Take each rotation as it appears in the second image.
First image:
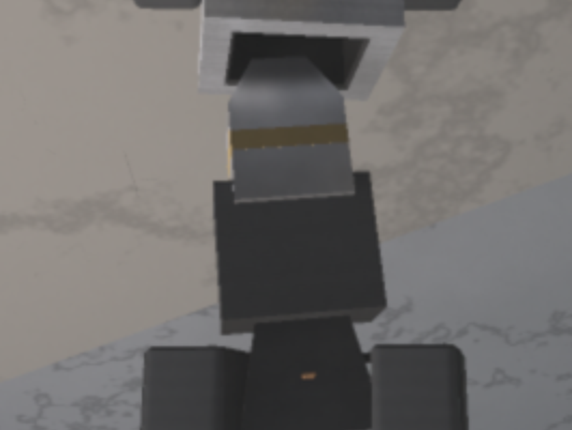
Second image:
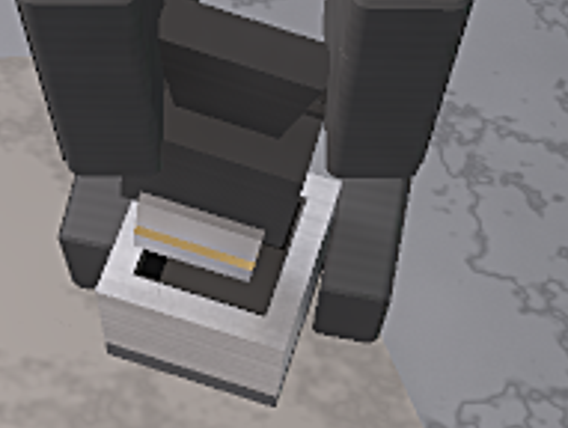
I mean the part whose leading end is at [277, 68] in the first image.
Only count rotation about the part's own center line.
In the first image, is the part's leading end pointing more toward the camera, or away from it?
away
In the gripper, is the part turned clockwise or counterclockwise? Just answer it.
clockwise
